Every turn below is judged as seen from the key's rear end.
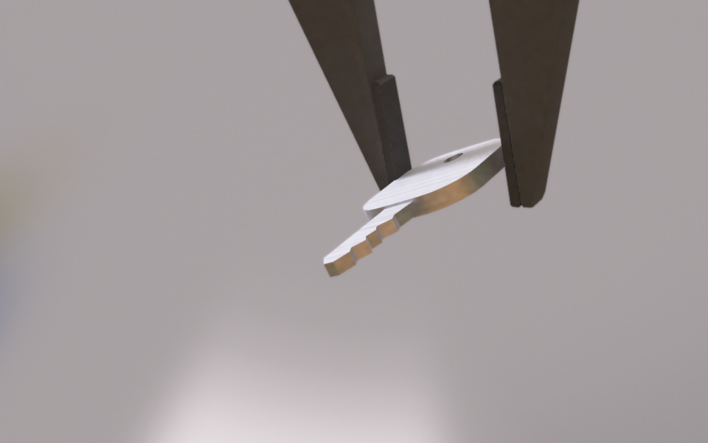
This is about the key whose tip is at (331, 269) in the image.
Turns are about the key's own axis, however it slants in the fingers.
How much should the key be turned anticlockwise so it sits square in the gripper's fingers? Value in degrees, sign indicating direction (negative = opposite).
17
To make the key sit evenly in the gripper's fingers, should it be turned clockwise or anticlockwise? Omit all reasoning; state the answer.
Anticlockwise
